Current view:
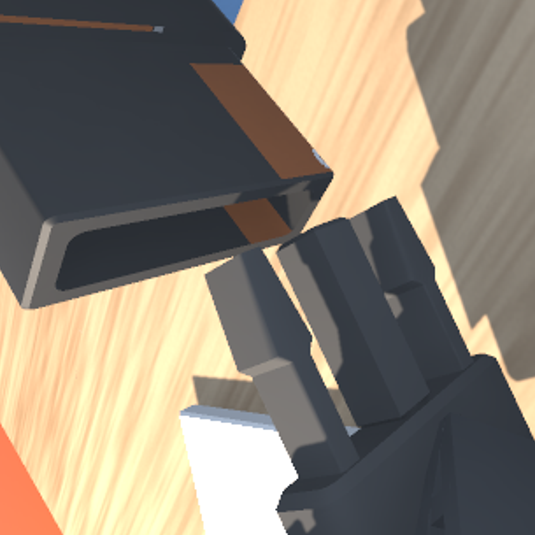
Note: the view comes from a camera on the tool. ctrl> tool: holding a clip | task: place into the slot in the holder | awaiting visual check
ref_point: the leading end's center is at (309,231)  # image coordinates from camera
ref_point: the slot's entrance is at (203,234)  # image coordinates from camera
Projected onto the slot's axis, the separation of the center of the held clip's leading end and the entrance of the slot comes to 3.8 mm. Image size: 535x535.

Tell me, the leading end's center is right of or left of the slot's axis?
right
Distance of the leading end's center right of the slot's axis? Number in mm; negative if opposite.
+8
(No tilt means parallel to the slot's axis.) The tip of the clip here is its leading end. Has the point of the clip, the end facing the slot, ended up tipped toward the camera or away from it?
Toward the camera
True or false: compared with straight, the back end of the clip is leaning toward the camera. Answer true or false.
false
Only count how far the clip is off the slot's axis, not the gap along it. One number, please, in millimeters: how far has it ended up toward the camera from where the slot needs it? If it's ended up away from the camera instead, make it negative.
-5 mm
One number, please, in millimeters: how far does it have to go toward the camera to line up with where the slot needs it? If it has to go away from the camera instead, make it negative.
+5 mm
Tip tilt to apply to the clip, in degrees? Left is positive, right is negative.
+11°
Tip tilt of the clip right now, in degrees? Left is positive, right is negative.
-11°
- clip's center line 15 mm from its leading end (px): (373,367)
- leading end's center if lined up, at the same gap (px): (224,264)
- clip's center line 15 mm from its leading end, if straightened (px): (401,347)
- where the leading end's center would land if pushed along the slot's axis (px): (289,204)
